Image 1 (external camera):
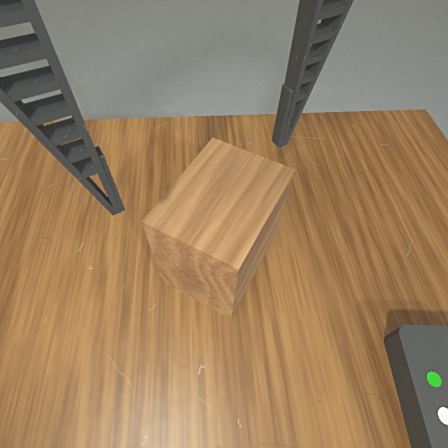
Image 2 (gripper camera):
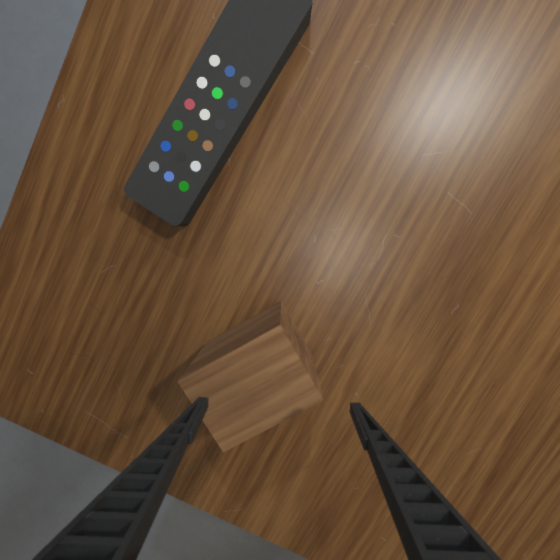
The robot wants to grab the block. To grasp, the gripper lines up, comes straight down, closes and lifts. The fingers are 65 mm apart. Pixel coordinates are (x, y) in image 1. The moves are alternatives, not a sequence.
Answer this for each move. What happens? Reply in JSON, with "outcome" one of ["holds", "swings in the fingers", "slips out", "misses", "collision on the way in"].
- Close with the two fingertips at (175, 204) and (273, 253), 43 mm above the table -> {"outcome": "holds"}
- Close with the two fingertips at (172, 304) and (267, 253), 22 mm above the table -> {"outcome": "slips out"}
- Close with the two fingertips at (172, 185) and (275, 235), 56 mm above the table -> {"outcome": "holds"}
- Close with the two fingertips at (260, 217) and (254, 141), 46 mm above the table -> {"outcome": "collision on the way in"}
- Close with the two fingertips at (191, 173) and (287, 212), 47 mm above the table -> {"outcome": "holds"}
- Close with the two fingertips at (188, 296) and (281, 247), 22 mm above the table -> {"outcome": "slips out"}
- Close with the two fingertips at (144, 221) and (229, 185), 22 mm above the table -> {"outcome": "slips out"}
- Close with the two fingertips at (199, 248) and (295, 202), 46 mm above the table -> {"outcome": "collision on the way in"}
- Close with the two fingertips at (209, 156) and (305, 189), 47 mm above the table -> {"outcome": "misses"}
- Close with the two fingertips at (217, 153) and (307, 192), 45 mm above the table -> {"outcome": "misses"}
